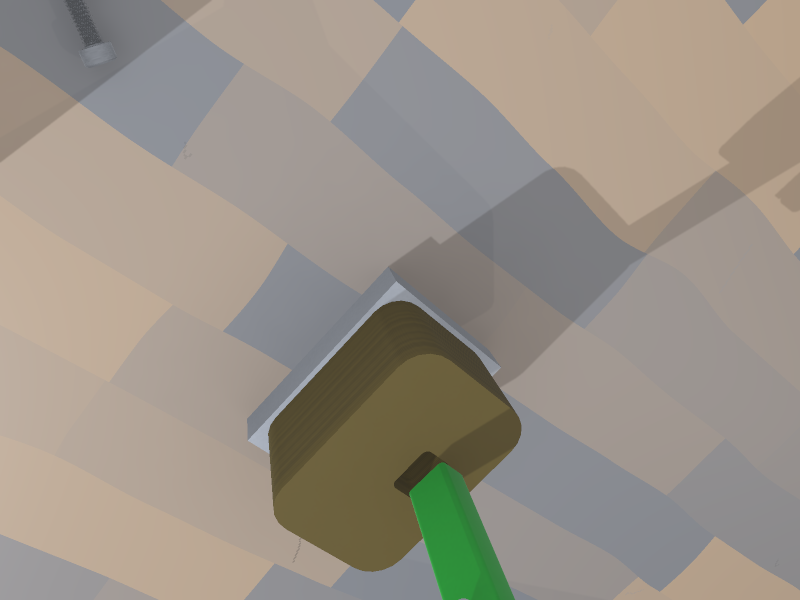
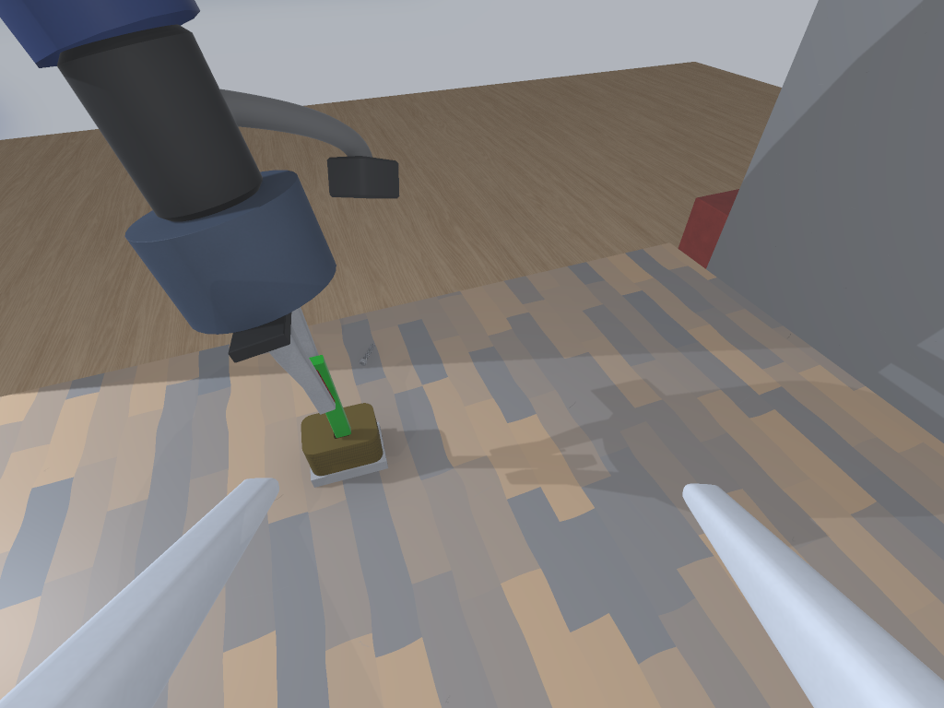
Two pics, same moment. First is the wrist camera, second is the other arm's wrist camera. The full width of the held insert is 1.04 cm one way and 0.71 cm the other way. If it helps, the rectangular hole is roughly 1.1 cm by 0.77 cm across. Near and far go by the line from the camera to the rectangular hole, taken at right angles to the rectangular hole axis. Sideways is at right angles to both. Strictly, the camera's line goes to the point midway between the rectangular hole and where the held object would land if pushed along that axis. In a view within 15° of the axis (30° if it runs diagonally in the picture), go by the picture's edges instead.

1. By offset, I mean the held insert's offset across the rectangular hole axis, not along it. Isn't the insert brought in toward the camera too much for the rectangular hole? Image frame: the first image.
No
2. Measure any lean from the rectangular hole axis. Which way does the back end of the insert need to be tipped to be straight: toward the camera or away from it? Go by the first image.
The back end needs to be tipped toward the camera.
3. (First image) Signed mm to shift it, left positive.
2 mm
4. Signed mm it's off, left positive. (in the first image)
-2 mm
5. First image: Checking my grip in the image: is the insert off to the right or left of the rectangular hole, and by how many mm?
Right, 2 mm
